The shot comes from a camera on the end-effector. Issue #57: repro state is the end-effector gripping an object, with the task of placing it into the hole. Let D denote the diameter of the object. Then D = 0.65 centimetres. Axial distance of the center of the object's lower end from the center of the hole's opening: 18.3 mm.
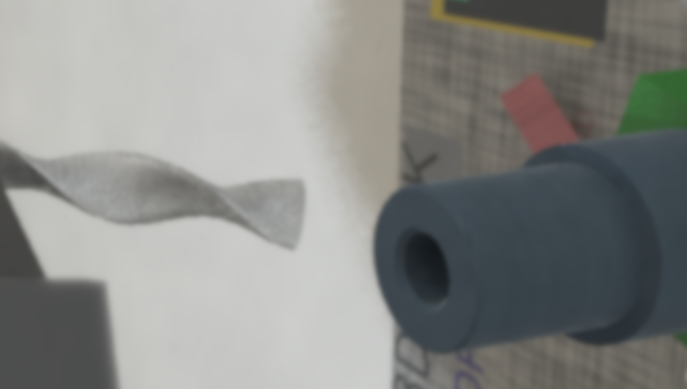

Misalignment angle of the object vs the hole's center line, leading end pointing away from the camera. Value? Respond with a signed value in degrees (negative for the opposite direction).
-5
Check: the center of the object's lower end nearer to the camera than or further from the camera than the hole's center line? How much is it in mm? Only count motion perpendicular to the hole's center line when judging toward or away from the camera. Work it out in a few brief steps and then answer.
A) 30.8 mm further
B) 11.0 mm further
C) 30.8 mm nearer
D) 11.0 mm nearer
Leading end at (297, 214), hole at (421, 269)
Gap along the axis ≈ 18.3 mm
Pushed straight in, it lands at (475, 188)
Its miss has a component of 70.9 px nearer to the camera
Scale that way ≈ 6.46 px/mm
Offset = 70.9 / 6.46 = 11.0 mm
So: D
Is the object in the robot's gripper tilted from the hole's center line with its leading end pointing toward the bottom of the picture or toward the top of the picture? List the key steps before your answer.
Leading end at (297, 214)
20 mm back along its center line: (80, 181)
If it were straight, that would be at (87, 245)
The difference has a component of 66.7 px toward the top of the picture
At about 11.48 px/mm, that's 66.7 / 11.48 = 5.8 mm
Its rear end leans asin(5.8 / 20) = 17° that way, so its leading end points toward the bottom of the picture
So: down
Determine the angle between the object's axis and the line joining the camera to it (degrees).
68°
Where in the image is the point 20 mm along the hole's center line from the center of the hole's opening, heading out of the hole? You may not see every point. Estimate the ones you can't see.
(240, 299)
